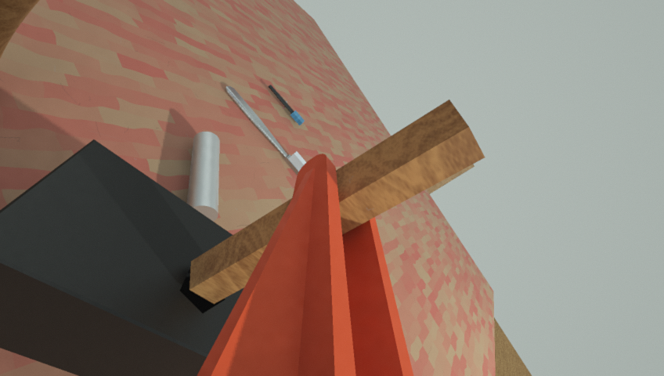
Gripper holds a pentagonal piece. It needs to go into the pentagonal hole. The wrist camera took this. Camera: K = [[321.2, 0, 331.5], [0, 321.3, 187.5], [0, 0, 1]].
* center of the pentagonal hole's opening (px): (203,287)
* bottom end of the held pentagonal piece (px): (207,279)
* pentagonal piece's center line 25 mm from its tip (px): (255,251)
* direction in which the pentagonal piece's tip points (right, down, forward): [-0.80, 0.49, 0.34]
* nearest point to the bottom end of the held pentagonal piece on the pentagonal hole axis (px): (207,285)
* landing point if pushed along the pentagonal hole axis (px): (204,281)
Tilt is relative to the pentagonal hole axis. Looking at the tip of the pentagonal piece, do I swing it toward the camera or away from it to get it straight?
Away
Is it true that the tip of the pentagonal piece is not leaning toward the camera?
No
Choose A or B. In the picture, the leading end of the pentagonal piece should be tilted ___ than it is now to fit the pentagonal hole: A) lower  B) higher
A
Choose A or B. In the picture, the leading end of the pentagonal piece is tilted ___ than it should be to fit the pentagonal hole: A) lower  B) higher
B
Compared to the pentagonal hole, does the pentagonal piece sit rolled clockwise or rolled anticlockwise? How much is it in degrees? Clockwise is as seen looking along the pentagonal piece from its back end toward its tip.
20° anticlockwise
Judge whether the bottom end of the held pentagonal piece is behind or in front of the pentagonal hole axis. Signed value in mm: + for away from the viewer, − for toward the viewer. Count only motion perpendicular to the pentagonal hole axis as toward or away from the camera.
1.7
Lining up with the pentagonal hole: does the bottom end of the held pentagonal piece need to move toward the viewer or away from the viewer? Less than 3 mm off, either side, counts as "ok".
ok
